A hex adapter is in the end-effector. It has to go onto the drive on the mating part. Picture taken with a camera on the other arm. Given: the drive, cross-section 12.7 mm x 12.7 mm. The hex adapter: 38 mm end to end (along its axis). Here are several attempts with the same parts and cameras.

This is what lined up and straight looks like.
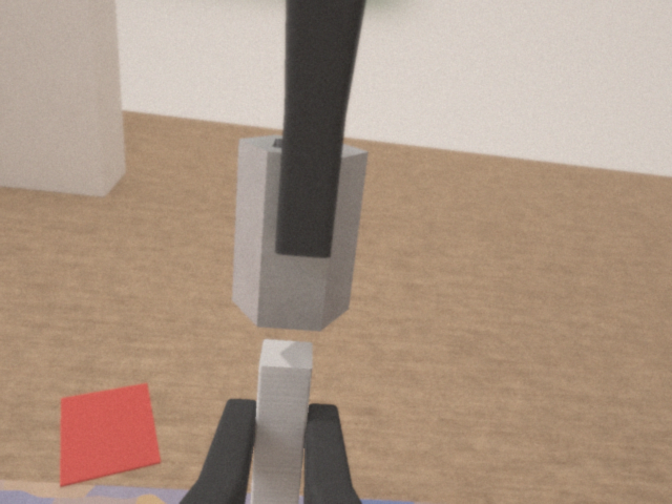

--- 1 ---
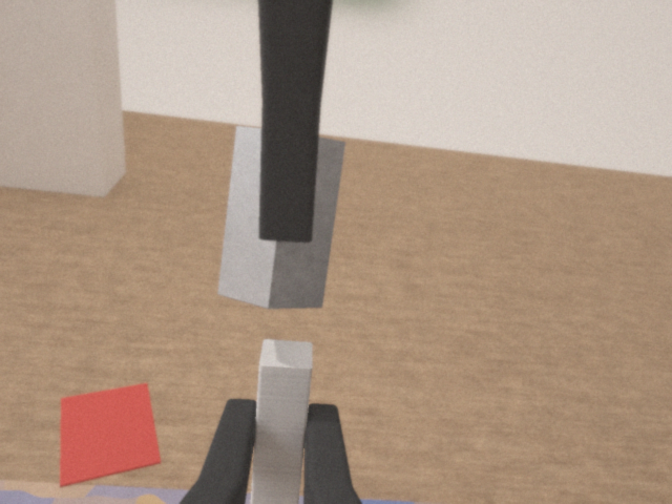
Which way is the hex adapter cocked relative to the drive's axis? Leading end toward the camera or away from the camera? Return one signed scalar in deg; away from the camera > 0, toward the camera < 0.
-11
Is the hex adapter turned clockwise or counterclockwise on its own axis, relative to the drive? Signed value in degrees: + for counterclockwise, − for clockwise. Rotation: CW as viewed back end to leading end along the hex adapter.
29
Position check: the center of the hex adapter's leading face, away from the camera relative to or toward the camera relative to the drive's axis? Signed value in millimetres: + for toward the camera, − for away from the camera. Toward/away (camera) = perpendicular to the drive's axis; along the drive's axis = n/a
-3
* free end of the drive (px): (287, 353)

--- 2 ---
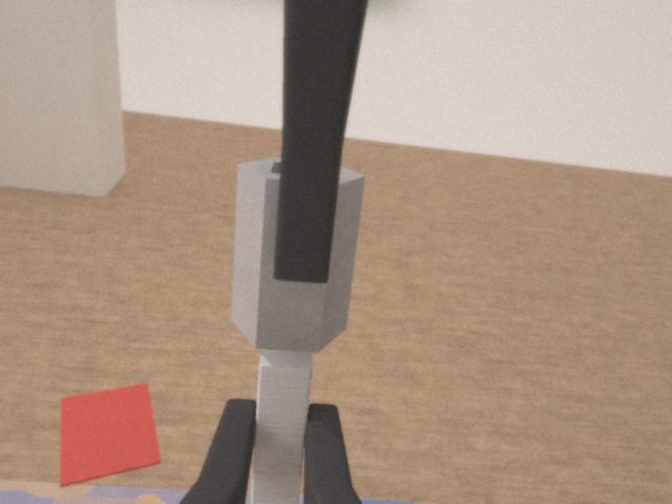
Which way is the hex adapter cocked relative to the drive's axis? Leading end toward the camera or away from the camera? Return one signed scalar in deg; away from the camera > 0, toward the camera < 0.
0
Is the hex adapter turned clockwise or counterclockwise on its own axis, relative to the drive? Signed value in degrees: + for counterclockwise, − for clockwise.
0
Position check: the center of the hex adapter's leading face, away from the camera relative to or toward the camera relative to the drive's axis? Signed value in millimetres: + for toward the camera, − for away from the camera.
0
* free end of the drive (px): (287, 353)

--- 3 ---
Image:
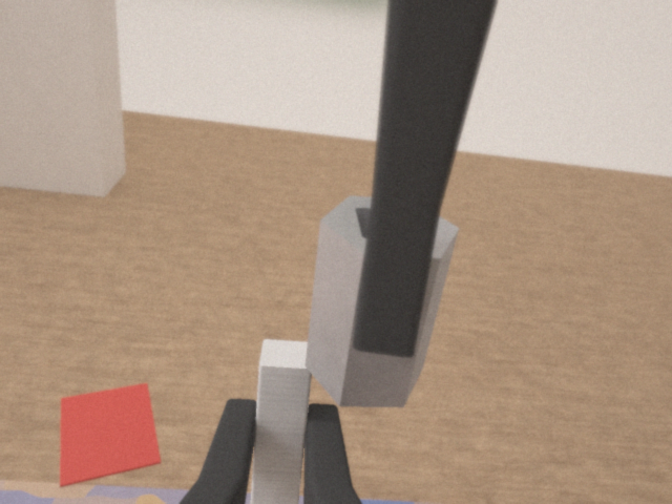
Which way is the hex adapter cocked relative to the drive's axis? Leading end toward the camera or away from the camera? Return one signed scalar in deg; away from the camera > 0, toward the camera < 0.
11
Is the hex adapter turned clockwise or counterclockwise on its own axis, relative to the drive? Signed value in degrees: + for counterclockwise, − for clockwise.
3
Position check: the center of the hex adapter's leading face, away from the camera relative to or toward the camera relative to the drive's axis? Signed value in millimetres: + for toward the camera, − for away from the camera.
7
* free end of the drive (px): (287, 353)

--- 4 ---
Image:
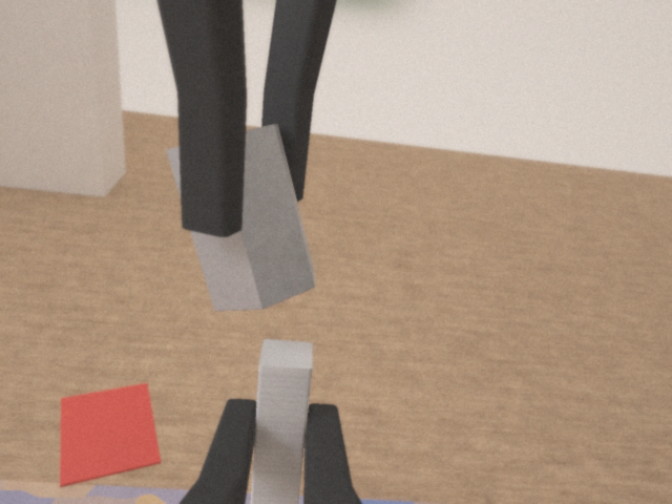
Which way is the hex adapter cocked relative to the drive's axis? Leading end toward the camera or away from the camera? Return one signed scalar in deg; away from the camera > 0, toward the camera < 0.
-8
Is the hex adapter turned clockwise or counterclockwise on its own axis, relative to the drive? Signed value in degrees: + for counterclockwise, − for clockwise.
-29
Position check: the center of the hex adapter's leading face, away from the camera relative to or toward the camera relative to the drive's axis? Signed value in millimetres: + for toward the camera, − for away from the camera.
-5
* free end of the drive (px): (287, 353)

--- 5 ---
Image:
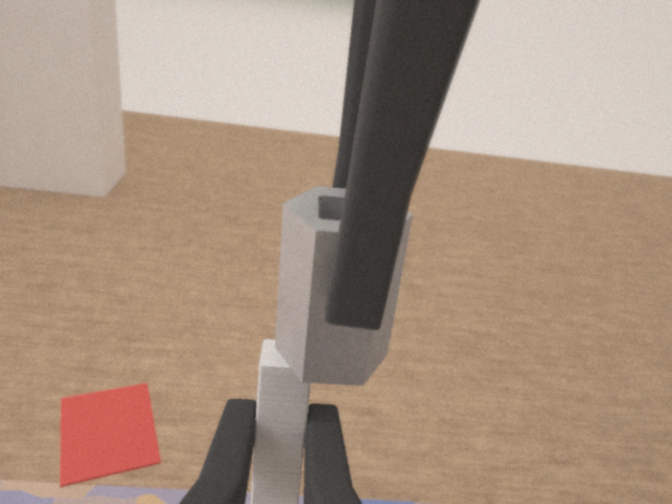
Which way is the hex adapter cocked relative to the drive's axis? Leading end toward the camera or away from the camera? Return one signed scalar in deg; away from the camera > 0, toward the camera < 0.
8
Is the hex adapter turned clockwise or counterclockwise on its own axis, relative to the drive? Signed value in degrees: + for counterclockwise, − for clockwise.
0
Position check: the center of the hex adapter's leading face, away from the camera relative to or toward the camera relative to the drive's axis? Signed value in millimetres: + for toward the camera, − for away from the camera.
0
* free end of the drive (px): (287, 353)

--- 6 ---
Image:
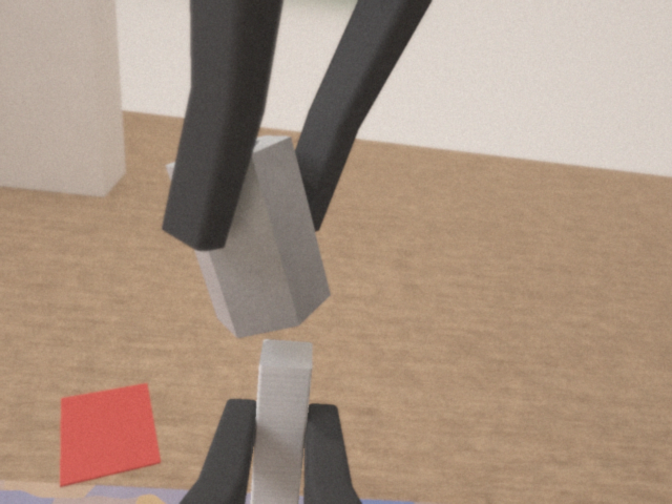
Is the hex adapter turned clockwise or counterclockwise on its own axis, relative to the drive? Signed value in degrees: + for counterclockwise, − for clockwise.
-2
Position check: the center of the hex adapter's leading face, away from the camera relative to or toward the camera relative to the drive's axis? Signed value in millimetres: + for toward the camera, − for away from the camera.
0
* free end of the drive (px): (287, 353)

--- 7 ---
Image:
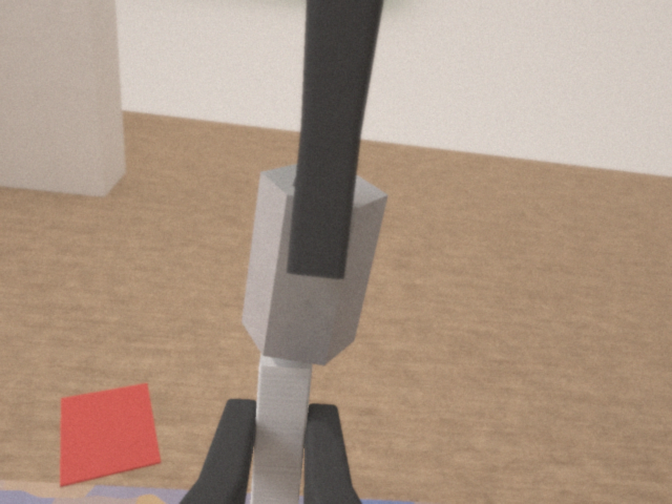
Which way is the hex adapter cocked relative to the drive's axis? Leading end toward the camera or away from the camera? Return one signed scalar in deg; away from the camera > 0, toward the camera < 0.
4
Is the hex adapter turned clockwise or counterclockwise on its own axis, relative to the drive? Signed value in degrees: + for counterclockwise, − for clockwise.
-3
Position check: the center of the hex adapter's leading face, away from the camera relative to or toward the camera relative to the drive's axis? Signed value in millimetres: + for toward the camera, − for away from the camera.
0
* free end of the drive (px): (287, 353)
